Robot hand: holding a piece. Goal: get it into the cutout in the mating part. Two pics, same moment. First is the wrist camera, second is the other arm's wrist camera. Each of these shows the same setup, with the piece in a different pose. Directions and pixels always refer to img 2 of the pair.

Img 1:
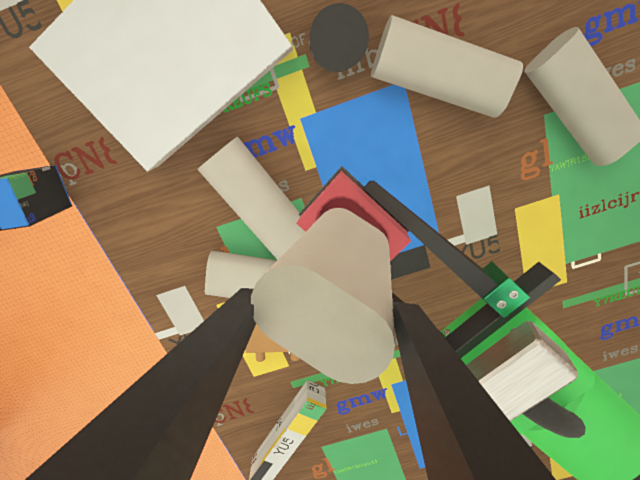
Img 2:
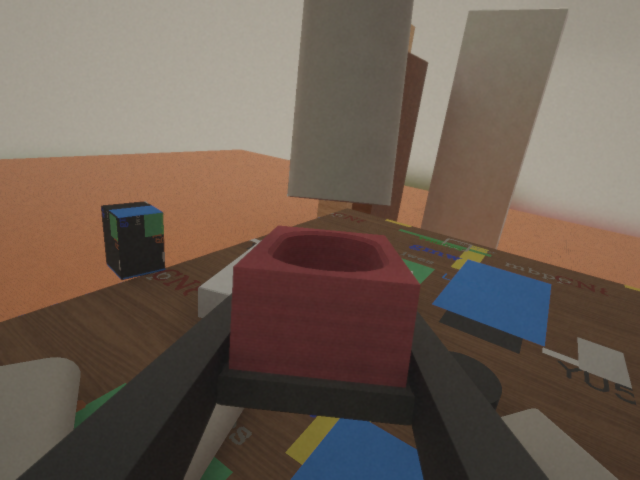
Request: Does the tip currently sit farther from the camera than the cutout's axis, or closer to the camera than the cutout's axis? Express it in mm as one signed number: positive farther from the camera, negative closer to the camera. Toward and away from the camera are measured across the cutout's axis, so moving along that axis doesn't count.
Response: 0

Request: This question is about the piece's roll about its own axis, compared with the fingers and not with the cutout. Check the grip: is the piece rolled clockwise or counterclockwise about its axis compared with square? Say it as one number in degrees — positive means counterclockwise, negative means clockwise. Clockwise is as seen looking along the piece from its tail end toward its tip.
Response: -27

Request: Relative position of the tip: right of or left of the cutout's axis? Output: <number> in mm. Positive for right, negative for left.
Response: 0

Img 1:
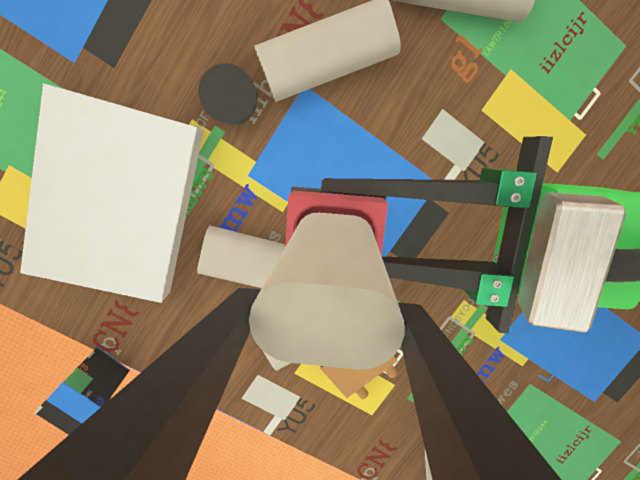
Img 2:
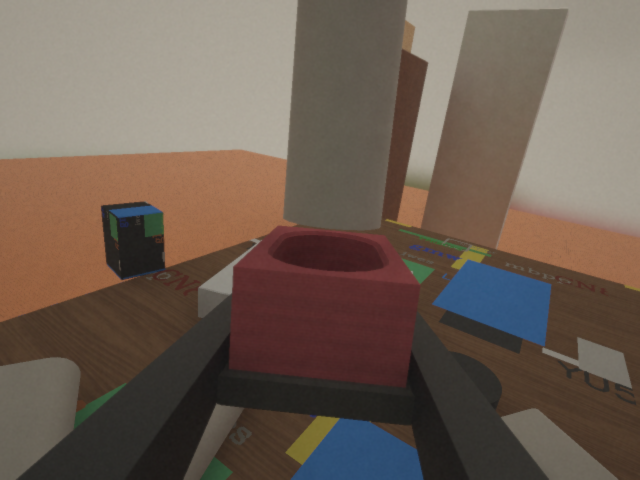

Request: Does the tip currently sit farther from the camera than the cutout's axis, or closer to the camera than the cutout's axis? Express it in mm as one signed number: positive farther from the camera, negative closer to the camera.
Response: 0

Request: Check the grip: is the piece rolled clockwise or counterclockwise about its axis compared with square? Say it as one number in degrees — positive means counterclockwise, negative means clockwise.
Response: 0

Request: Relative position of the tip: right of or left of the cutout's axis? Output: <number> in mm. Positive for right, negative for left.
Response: 0

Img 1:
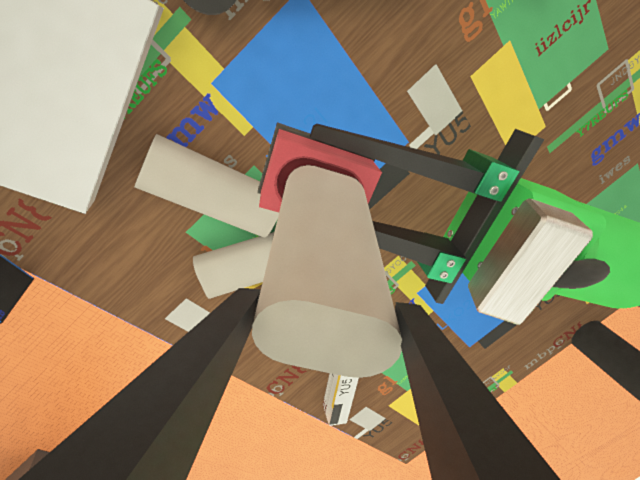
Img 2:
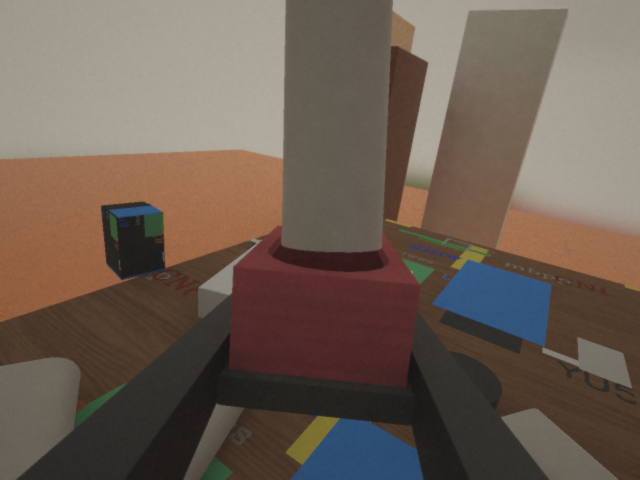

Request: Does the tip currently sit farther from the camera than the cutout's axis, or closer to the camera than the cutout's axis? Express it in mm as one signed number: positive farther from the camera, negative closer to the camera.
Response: -3

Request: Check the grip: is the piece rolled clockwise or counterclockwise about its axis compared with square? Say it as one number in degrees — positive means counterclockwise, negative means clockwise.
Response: -14

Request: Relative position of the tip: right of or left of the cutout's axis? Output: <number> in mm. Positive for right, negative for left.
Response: 0

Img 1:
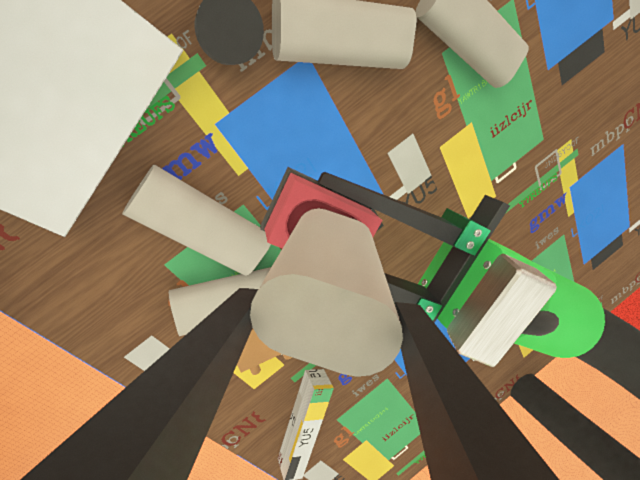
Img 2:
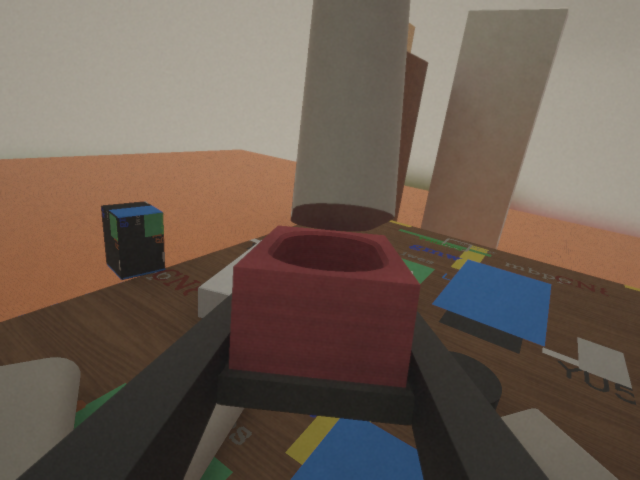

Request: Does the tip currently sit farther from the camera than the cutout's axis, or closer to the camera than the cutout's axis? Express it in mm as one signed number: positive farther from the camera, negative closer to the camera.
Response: -2

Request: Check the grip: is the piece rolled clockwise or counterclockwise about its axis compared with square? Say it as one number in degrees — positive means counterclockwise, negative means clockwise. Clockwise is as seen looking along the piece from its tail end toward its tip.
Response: -14

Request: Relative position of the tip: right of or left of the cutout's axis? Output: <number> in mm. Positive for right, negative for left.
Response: +1

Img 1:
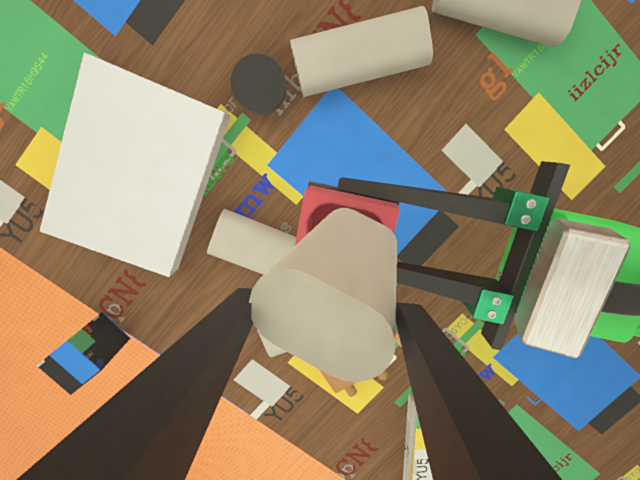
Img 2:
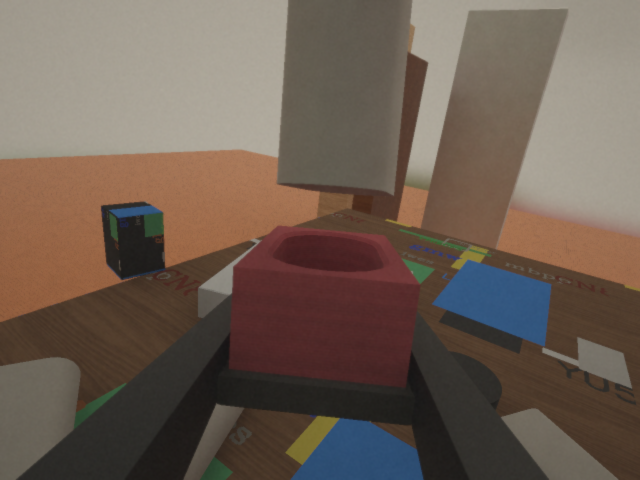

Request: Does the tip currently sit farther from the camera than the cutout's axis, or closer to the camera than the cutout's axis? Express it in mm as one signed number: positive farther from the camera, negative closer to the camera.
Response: -7

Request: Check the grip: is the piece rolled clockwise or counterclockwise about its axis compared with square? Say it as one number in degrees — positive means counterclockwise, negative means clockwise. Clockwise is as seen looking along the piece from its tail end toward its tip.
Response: -21

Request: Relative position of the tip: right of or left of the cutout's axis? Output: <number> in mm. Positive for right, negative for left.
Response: +1
